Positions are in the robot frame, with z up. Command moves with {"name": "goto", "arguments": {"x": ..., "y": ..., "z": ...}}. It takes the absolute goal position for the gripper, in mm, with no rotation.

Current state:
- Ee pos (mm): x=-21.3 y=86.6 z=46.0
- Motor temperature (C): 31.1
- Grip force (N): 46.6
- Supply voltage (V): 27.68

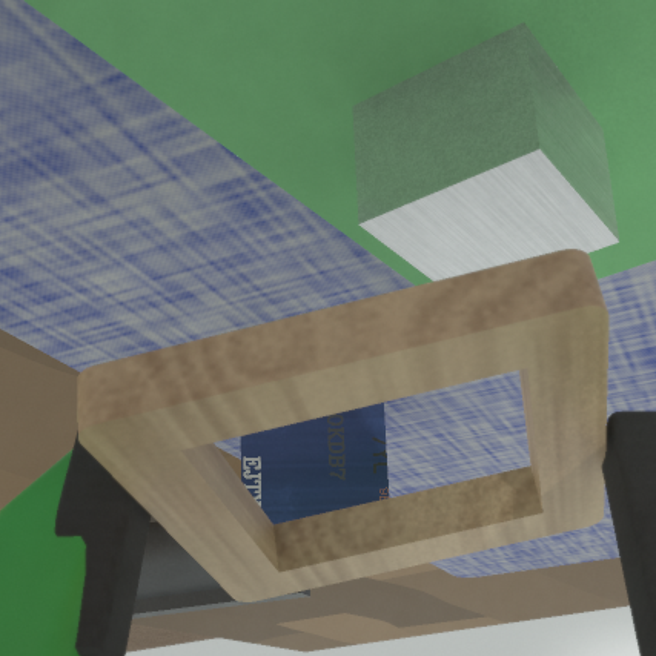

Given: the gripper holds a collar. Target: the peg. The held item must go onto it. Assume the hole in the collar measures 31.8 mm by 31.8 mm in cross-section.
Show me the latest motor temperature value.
31.1 C

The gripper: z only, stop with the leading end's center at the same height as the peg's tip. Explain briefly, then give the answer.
Now at x=-21.3 y=86.6 z=46.0
Move by x=0.0 y=0.0 z=-29.2
x: -21.3 + 0.0 = -21.3
y: 86.6 + 0.0 = 86.6
z: 46.0 - 29.2 = 16.8
=> {"name": "goto", "arguments": {"x": -21.3, "y": 86.6, "z": 16.8}}
